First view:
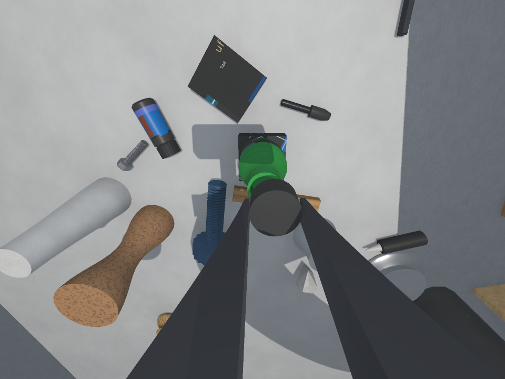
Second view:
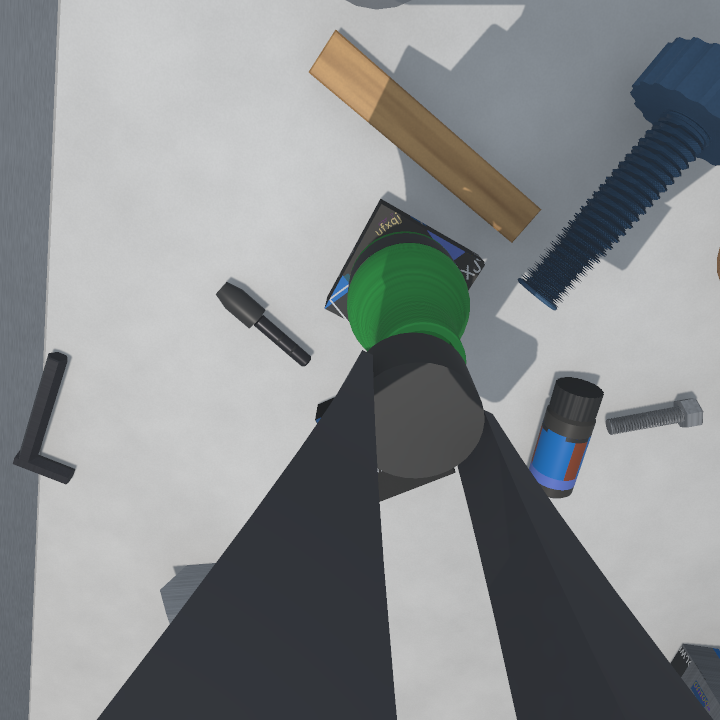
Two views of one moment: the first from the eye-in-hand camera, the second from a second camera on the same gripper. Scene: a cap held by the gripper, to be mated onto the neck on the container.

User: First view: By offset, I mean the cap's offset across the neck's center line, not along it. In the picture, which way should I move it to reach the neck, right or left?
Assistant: left

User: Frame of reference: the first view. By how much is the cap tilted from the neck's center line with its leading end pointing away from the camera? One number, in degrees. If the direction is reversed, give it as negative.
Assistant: 0
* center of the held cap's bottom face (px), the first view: [273, 200]
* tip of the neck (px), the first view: [264, 189]
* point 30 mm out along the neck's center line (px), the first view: [267, 211]
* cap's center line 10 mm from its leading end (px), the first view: [274, 208]
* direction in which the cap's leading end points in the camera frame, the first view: [0.02, -0.40, 0.91]
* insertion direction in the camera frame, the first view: [0.01, -0.40, 0.91]
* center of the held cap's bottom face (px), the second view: [410, 386]
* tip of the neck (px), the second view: [421, 365]
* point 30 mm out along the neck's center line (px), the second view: [433, 421]
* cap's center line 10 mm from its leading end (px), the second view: [414, 406]
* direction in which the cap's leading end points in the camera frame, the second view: [0.01, -0.41, 0.91]
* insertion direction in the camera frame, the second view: [0.01, -0.40, 0.91]
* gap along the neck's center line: 17 mm
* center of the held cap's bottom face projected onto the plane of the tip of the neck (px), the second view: [406, 359]
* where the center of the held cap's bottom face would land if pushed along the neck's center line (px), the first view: [271, 189]

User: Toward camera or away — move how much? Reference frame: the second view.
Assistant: 3 mm away from the camera.

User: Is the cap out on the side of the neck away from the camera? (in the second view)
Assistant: No
